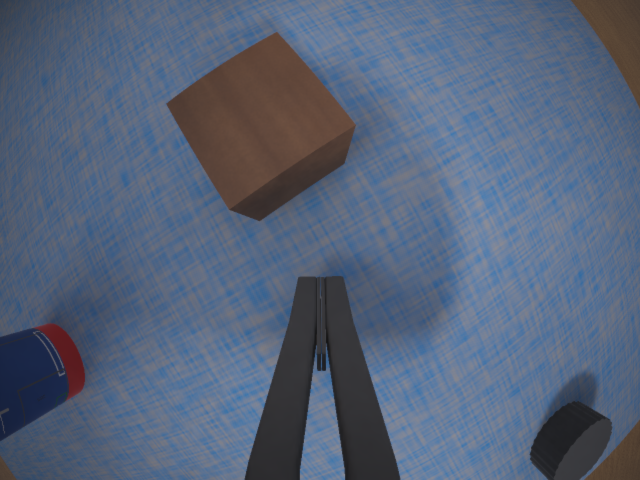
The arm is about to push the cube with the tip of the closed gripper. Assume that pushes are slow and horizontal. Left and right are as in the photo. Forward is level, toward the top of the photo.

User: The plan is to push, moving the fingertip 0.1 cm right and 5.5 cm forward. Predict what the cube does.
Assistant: It slides, and turns counterclockwise by about 30° (seen from above).
